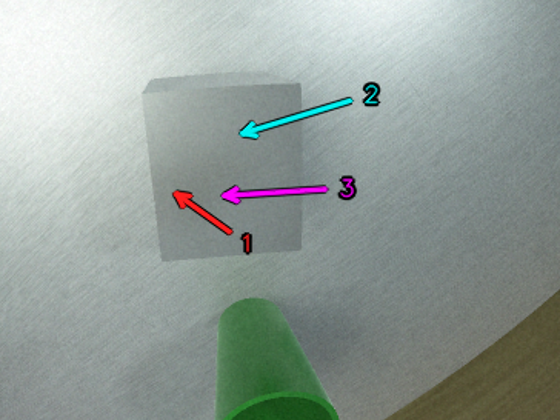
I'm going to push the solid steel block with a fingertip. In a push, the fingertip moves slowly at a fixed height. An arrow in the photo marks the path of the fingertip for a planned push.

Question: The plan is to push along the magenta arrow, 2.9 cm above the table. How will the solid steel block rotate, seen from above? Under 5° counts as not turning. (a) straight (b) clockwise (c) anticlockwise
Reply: b
